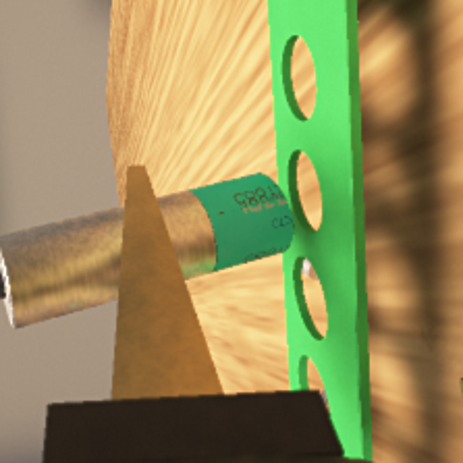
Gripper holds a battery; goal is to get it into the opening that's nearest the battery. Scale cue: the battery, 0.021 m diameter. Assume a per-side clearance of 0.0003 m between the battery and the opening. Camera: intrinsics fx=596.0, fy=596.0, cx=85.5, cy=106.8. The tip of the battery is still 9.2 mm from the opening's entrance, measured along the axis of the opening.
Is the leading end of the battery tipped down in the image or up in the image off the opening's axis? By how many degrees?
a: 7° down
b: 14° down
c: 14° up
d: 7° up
d
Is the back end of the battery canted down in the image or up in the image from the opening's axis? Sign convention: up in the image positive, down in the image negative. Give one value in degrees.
-7
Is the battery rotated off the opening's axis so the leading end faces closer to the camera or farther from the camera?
farther
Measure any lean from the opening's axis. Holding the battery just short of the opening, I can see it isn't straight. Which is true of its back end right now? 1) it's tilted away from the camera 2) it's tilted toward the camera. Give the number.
2
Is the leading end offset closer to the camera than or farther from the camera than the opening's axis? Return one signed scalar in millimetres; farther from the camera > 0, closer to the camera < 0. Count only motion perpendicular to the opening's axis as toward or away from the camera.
1
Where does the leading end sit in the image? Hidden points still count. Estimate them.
[269, 212]
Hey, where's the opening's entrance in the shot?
[303, 191]
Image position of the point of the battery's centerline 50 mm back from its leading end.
[85, 260]
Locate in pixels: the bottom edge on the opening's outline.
[311, 233]
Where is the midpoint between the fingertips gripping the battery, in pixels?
[140, 221]
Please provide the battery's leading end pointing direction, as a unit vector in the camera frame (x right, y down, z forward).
[0.95, -0.18, 0.26]
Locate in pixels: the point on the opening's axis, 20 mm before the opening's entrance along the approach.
[226, 200]
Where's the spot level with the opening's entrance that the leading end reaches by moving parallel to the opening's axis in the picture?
[304, 207]
